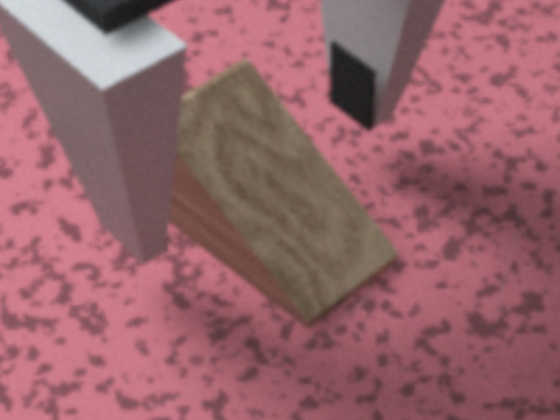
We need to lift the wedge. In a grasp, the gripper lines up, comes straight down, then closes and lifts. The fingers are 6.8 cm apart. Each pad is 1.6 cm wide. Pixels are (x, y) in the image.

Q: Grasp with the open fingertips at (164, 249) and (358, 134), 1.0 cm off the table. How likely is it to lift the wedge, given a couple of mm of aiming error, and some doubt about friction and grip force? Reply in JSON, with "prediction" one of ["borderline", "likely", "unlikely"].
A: {"prediction": "likely"}
